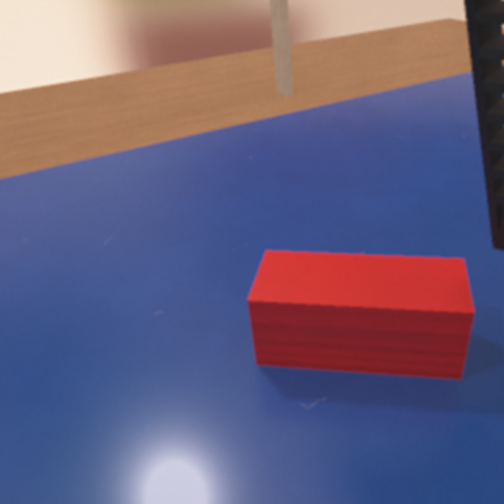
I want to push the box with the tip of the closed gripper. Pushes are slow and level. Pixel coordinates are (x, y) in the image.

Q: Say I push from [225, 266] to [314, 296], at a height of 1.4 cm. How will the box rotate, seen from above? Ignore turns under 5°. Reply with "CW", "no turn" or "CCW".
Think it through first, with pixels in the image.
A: In the image, it goes mostly right.
The center of mass is at [359, 312].
The push's line passes through the center of mass.
Pushing right, through the center of mass, slides it with almost no turn.
Answer: no turn
